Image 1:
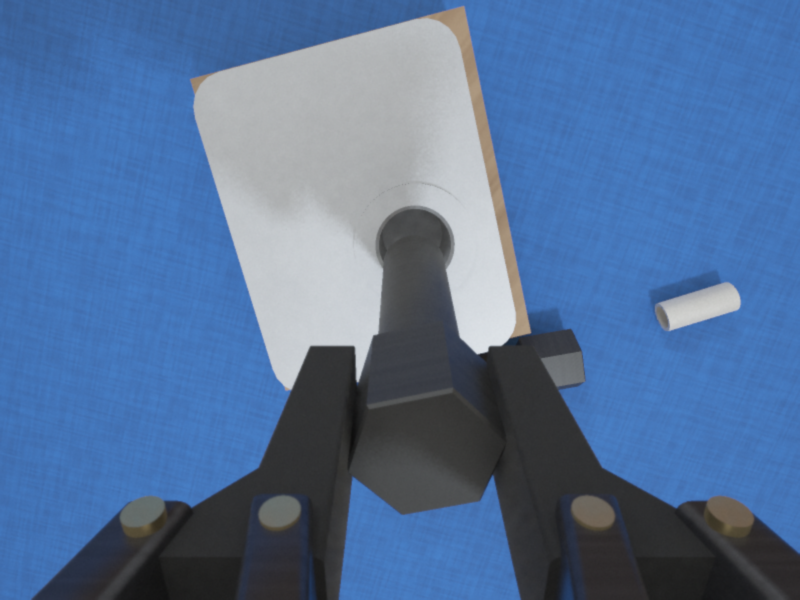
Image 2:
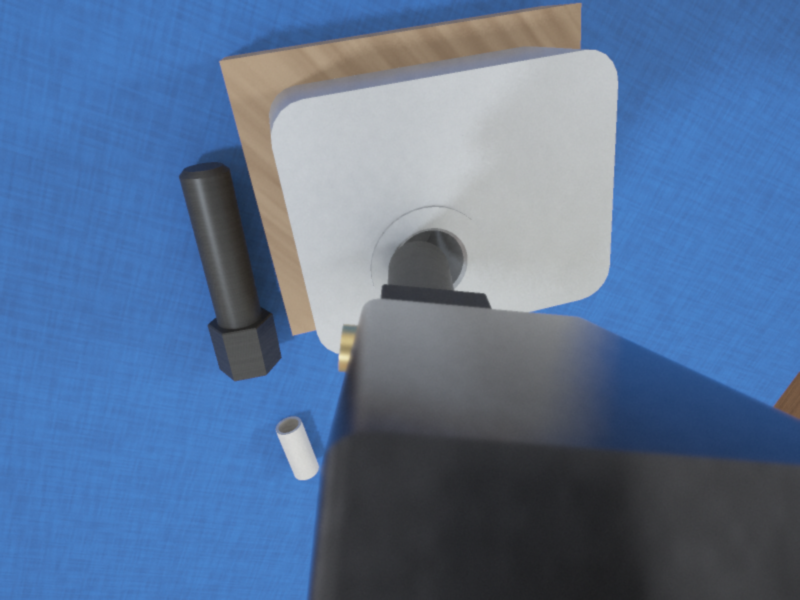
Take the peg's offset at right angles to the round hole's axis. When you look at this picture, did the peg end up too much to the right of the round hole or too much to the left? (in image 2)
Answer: left
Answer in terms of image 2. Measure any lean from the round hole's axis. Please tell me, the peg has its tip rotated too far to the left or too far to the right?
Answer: Too far to the right.
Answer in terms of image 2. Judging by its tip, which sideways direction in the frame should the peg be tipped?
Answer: Left
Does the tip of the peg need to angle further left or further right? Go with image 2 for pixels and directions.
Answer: Further left
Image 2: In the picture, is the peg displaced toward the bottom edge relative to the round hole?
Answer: No
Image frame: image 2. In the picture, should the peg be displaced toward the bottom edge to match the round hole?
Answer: Yes
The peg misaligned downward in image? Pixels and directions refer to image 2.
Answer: No
